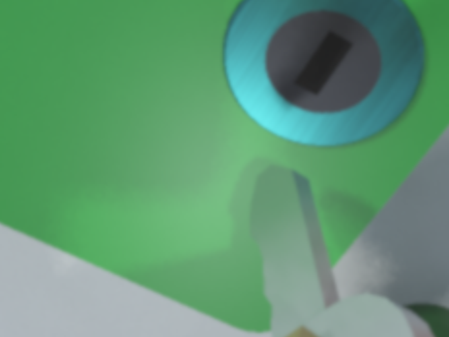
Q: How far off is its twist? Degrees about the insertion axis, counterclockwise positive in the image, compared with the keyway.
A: -14

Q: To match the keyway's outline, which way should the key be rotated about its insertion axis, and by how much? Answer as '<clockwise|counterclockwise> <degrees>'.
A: counterclockwise 14

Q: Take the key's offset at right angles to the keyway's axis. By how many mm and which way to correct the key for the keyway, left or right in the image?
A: 5 mm right

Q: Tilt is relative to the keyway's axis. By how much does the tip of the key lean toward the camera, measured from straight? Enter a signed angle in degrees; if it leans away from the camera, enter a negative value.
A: 9°

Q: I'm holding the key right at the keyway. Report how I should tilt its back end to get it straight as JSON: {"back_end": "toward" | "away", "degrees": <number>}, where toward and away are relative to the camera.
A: {"back_end": "toward", "degrees": 9}

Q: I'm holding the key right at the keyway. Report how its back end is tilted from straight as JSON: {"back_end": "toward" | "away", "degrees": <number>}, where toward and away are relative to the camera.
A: {"back_end": "away", "degrees": 9}

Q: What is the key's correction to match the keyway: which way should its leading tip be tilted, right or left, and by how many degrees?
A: Right, 13 degrees

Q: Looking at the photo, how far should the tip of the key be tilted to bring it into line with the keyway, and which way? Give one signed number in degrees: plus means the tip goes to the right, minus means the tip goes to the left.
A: 13°

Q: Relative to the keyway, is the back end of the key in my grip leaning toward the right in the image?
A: Yes

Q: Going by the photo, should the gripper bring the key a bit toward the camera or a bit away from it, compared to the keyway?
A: A bit toward the camera, 11 mm.

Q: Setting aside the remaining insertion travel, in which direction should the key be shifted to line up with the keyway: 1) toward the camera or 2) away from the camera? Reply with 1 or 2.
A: 1
